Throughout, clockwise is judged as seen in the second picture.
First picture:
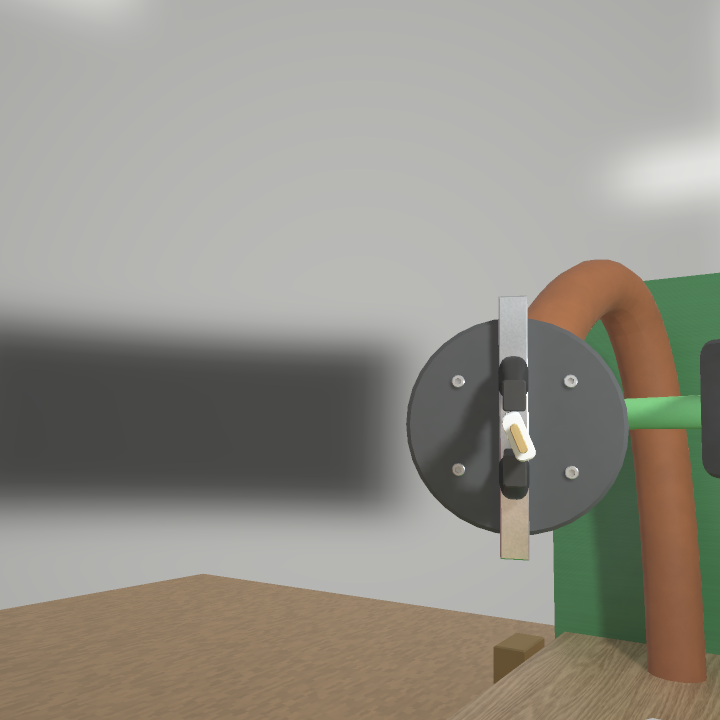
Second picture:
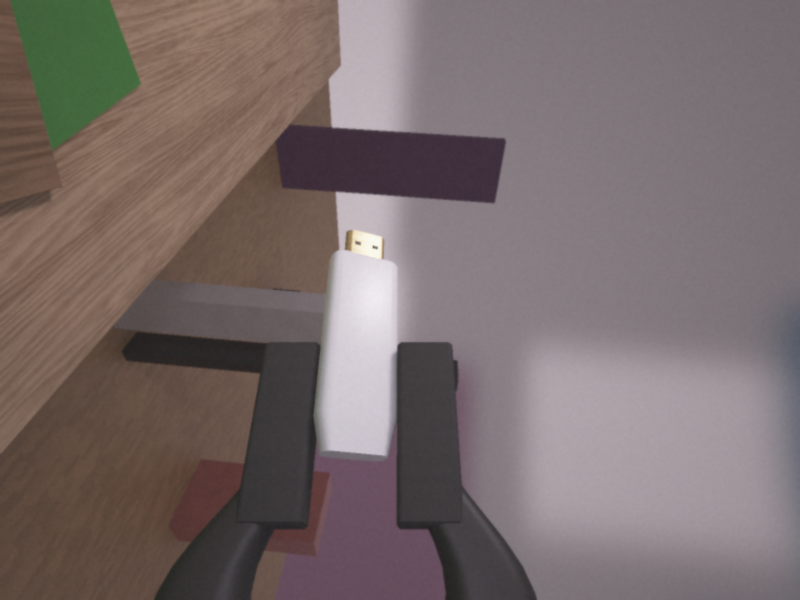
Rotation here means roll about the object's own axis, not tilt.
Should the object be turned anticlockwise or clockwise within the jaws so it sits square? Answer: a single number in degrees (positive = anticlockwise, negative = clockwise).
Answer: 22
